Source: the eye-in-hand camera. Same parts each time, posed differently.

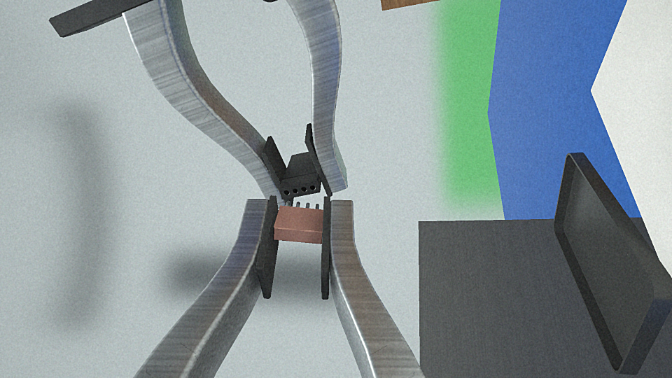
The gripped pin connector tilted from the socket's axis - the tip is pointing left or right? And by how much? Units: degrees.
left, 1 deg
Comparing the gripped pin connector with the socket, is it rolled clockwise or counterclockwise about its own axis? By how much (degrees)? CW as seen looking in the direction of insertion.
clockwise, 19 deg
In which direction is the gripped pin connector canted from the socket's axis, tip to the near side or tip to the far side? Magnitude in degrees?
far side, 2 deg
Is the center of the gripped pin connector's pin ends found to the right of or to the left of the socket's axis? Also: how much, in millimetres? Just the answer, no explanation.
right, 2 mm
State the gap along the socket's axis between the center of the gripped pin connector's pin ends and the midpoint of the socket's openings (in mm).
10 mm

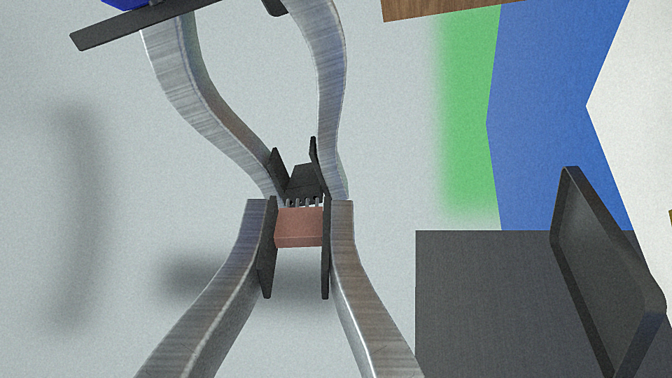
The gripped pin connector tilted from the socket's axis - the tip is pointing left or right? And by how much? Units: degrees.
left, 4 deg
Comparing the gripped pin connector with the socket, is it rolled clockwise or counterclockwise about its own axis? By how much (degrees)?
clockwise, 9 deg
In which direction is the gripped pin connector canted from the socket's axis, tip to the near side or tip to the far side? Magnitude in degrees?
near side, 9 deg
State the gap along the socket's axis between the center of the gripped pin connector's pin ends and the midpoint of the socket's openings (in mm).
13 mm

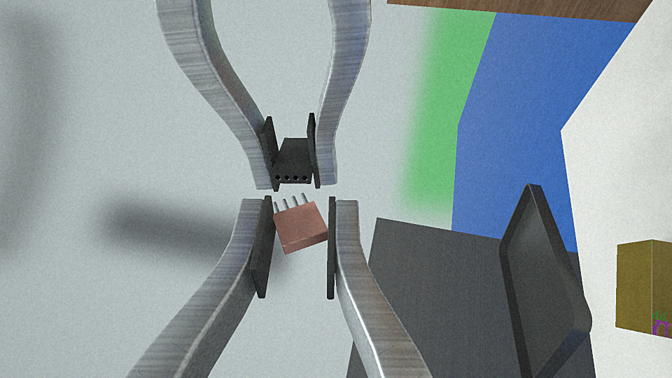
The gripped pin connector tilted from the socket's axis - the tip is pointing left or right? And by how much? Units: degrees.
left, 23 deg
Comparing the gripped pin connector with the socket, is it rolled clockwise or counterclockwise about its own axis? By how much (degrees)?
counterclockwise, 9 deg
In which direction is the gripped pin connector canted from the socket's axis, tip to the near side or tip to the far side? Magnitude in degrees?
near side, 4 deg
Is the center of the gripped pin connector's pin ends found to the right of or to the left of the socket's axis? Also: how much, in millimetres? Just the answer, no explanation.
right, 1 mm
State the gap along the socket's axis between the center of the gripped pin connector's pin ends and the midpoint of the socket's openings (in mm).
13 mm

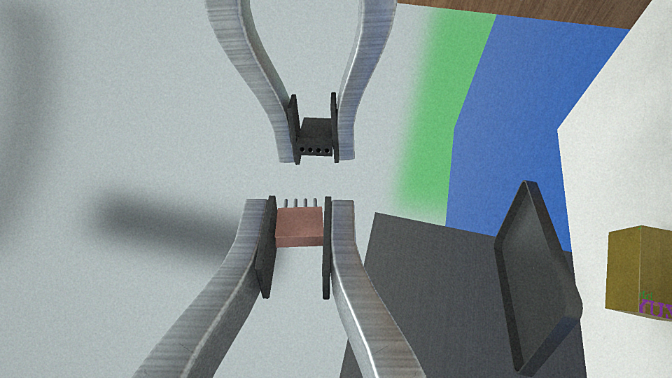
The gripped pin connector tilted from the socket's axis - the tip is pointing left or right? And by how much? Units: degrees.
left, 5 deg
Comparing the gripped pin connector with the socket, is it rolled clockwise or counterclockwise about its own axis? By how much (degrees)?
counterclockwise, 2 deg
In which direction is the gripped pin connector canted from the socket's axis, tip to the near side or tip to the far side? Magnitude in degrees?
near side, 4 deg
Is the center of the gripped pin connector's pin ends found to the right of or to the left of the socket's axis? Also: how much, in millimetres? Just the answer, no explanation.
left, 2 mm
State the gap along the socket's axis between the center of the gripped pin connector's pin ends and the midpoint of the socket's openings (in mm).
28 mm

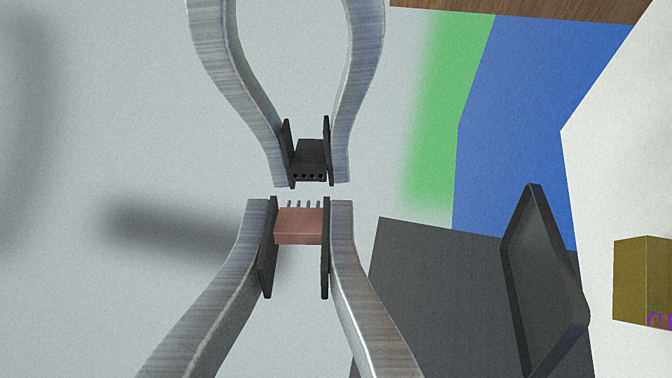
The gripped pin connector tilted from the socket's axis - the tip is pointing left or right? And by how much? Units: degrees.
0 deg
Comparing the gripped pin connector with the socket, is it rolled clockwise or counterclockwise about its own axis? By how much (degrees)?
0 deg
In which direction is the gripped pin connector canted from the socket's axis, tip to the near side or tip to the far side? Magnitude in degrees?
0 deg
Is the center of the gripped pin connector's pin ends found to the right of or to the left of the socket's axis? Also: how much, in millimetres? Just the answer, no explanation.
0 mm
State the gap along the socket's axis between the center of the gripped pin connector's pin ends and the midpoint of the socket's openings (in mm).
21 mm

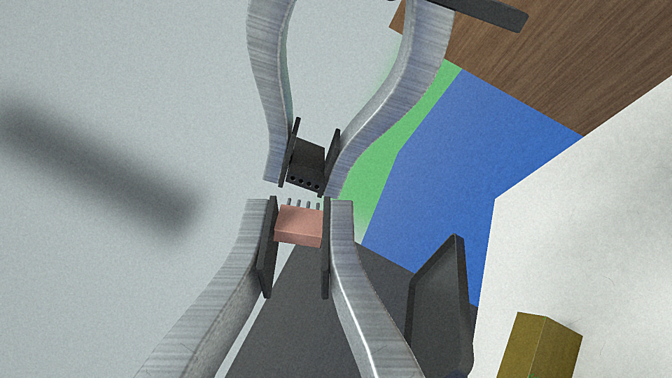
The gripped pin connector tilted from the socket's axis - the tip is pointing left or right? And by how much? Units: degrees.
right, 2 deg
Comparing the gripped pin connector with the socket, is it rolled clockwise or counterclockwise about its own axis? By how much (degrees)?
counterclockwise, 13 deg
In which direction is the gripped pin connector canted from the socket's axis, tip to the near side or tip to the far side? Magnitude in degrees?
far side, 1 deg
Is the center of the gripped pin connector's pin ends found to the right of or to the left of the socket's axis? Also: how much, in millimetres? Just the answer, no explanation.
0 mm
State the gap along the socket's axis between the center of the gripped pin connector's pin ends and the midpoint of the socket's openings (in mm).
18 mm

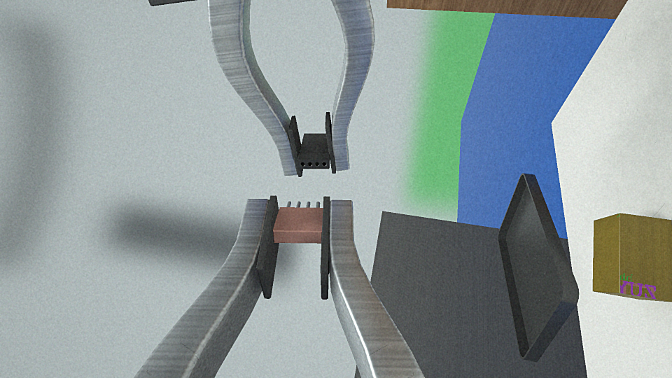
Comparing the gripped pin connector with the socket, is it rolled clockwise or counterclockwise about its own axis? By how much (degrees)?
clockwise, 2 deg
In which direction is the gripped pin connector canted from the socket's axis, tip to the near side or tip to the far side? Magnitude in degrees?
far side, 3 deg
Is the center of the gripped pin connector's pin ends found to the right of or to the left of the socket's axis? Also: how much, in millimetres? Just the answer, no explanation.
left, 2 mm
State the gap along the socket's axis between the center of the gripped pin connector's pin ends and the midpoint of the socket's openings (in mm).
47 mm
